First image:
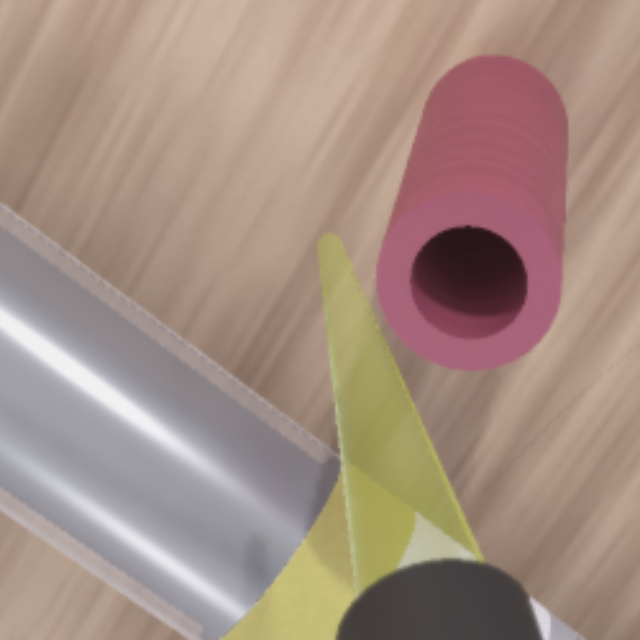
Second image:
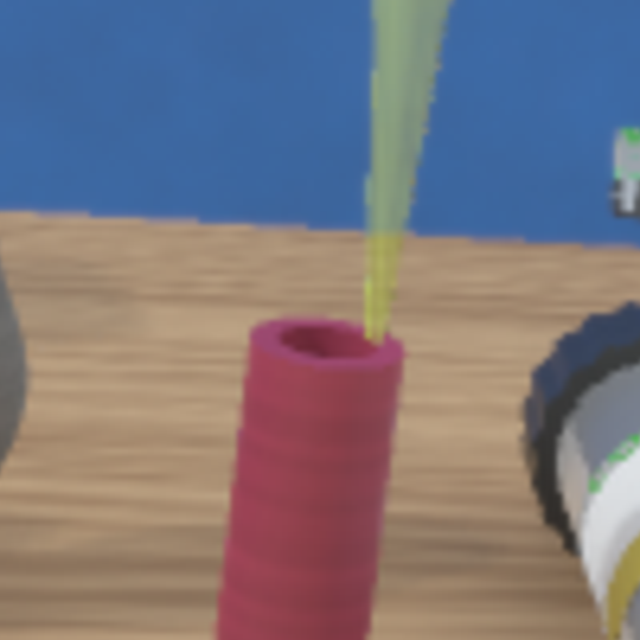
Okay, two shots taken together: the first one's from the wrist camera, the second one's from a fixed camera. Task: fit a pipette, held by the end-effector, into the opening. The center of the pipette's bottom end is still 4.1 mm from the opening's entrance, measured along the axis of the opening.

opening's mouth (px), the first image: [469, 283]
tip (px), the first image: [329, 243]
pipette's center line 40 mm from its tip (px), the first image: [424, 591]
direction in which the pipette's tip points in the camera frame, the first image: [-0.24, -0.69, 0.68]
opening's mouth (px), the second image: [327, 342]
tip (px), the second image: [374, 341]
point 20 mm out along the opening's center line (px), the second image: [352, 137]
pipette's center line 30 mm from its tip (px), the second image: [410, 14]
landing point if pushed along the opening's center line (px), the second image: [368, 384]
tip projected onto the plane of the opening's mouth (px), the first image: [335, 226]

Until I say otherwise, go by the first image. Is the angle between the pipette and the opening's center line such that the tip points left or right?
left

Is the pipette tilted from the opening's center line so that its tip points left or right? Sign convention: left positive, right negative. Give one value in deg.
18

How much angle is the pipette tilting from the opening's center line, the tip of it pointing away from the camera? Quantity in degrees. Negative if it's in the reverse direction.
-9

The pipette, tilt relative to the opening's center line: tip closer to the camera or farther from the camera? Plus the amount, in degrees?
closer, 9 deg

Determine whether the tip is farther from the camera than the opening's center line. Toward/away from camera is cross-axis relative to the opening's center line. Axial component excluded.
no

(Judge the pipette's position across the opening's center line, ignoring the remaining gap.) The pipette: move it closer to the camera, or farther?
Farther

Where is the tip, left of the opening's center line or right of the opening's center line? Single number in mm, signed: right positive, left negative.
-11.1

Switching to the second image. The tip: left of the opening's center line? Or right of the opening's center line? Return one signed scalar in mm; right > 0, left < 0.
4.2
